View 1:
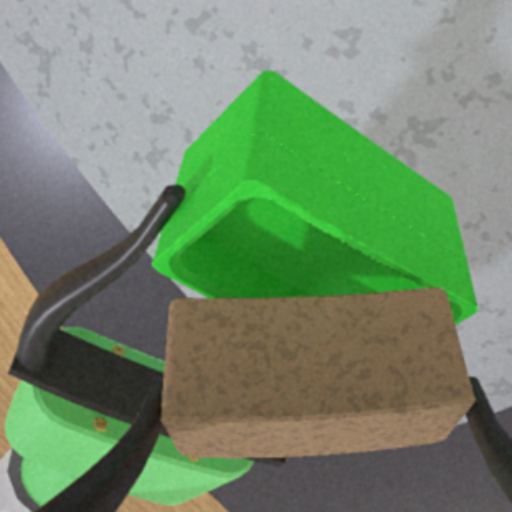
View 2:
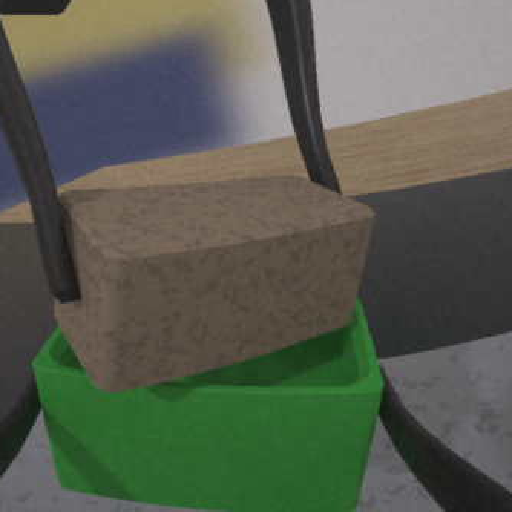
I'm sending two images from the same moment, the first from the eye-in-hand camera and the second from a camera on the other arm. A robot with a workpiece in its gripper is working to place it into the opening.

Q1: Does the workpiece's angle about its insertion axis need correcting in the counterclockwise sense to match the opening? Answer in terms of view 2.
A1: No.
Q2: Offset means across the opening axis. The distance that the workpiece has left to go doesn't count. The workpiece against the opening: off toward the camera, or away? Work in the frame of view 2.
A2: toward the camera
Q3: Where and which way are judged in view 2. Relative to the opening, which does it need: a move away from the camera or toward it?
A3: away
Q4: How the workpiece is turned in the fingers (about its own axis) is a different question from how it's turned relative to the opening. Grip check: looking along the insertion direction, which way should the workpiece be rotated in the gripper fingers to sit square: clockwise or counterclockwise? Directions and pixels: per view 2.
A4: Counterclockwise
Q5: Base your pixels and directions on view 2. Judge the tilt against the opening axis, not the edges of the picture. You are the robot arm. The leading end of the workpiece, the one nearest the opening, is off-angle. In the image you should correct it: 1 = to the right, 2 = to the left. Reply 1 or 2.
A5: 1
